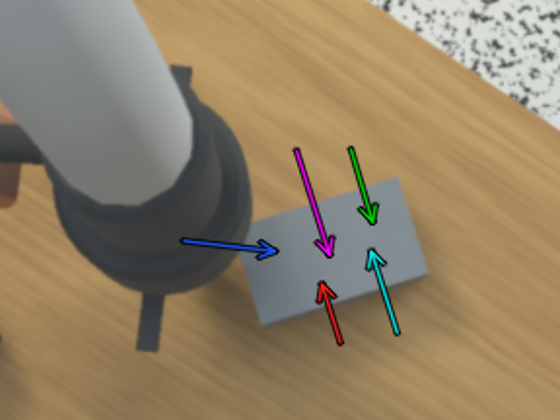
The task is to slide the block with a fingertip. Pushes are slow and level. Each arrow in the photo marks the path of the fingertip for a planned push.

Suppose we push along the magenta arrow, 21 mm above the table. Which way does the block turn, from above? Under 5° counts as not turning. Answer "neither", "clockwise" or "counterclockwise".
neither
